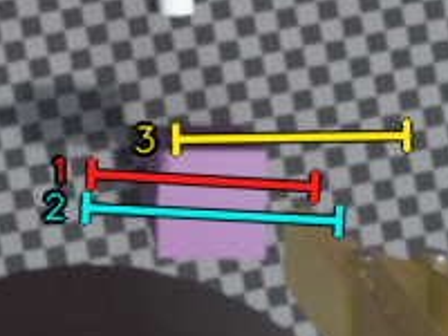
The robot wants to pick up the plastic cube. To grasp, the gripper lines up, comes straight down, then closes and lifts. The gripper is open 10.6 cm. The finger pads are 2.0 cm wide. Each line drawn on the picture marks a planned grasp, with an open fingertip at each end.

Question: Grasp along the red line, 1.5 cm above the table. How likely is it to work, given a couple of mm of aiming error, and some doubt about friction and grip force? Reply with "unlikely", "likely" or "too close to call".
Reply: likely
